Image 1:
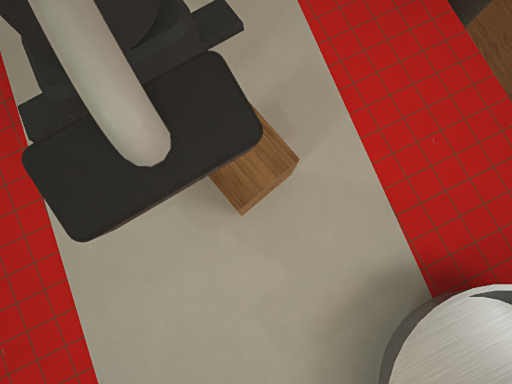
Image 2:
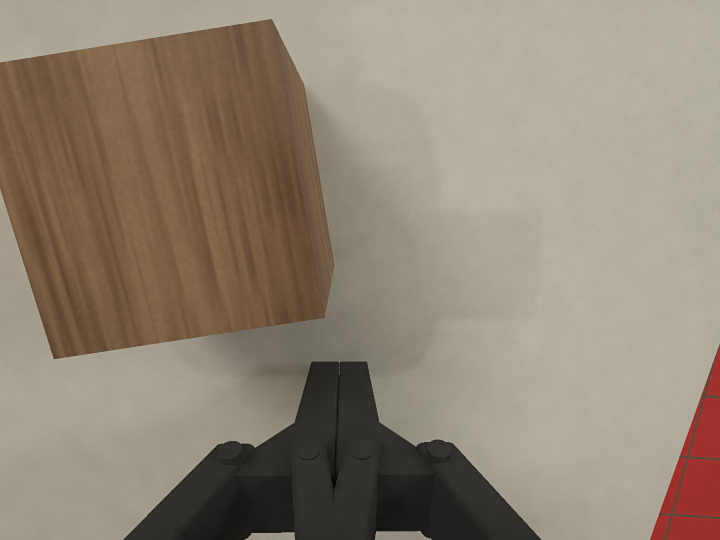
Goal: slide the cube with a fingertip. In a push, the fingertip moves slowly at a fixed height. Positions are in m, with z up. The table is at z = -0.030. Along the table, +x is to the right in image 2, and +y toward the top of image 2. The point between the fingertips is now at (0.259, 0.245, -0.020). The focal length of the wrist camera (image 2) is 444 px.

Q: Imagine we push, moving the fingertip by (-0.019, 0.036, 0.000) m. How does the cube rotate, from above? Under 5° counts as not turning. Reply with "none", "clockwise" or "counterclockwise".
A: none

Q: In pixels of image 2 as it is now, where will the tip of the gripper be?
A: (262, 255)
